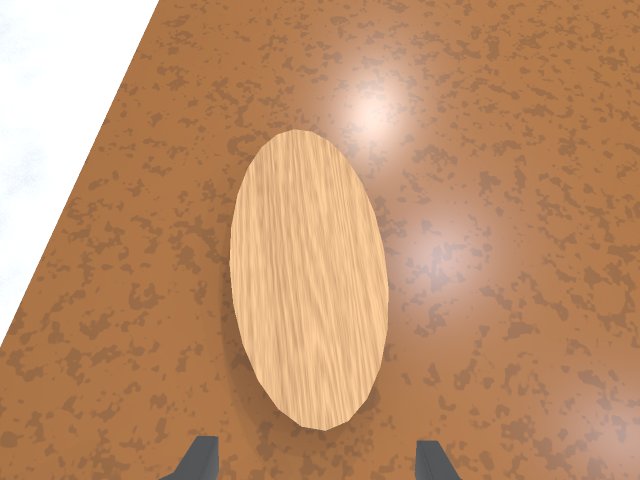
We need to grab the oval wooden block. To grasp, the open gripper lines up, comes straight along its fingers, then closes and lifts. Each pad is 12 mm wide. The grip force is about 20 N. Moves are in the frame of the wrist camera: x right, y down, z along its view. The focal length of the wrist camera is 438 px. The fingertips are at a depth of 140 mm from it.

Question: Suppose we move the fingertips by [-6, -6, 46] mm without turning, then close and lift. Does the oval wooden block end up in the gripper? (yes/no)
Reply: no
